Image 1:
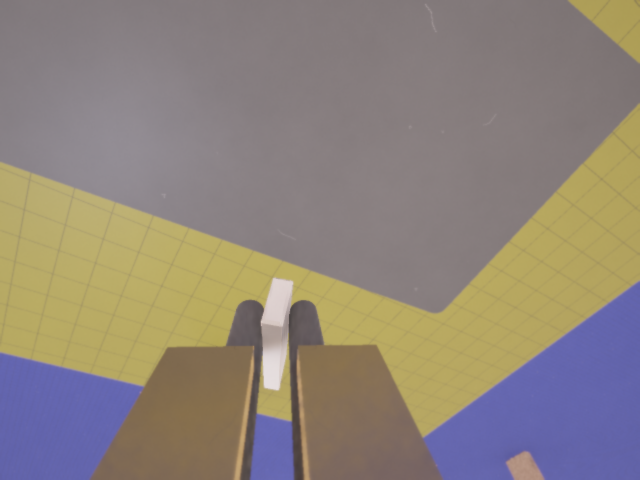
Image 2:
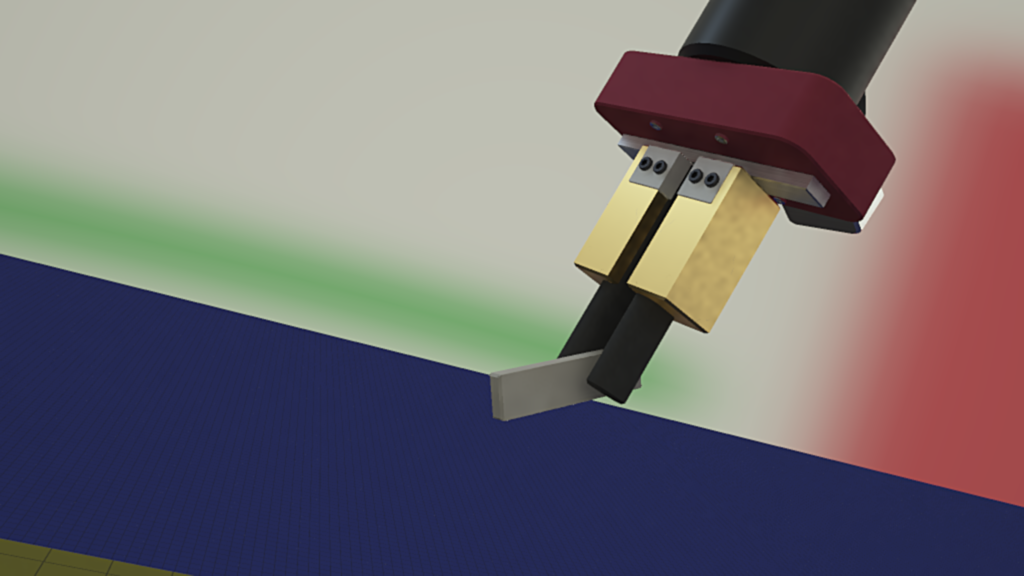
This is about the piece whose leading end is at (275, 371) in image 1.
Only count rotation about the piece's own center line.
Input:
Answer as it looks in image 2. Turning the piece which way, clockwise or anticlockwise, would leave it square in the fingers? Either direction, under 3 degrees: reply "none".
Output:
Clockwise
